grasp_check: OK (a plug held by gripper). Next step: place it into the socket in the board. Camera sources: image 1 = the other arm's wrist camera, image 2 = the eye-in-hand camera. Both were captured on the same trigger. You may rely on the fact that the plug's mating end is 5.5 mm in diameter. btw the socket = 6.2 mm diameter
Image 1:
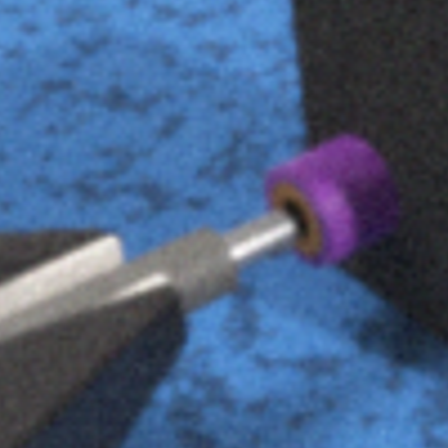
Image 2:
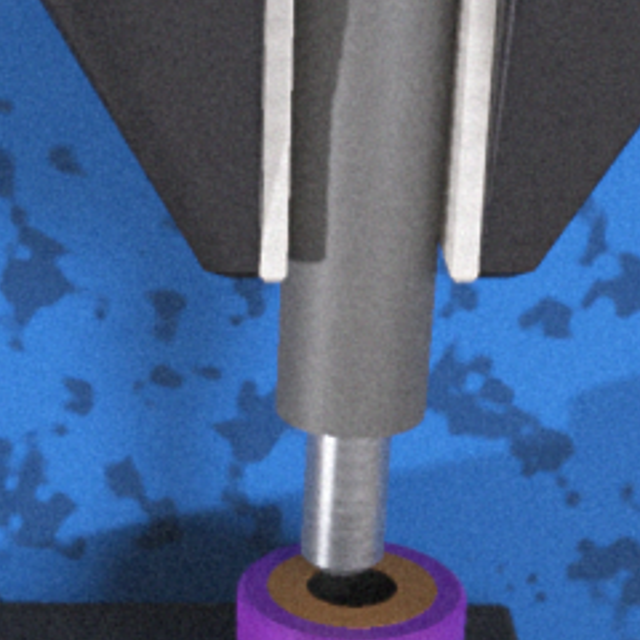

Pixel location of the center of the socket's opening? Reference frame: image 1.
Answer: (296, 219)

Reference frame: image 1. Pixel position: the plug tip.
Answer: (288, 226)

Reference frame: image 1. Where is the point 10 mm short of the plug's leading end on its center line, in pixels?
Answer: (225, 256)

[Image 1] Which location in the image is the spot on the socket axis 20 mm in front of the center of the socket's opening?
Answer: (169, 281)

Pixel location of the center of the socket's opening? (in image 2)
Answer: (351, 586)

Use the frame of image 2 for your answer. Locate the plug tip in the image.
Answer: (341, 562)

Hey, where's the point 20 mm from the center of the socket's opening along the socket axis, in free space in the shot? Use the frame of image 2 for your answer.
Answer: (365, 302)

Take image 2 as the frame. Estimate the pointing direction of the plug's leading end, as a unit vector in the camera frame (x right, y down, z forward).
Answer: [-0.01, 0.87, 0.49]

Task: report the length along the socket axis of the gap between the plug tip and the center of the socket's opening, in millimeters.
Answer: 1.9

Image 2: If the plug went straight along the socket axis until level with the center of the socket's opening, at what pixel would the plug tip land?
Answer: (340, 587)

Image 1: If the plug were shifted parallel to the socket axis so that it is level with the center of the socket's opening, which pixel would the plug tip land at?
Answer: (299, 220)

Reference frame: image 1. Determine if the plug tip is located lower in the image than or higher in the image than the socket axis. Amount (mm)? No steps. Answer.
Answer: 0.4 mm lower

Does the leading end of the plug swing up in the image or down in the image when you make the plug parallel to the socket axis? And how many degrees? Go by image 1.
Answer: 0°

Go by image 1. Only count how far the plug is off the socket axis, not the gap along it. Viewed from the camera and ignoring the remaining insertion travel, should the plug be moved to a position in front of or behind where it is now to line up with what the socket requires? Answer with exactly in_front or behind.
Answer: behind
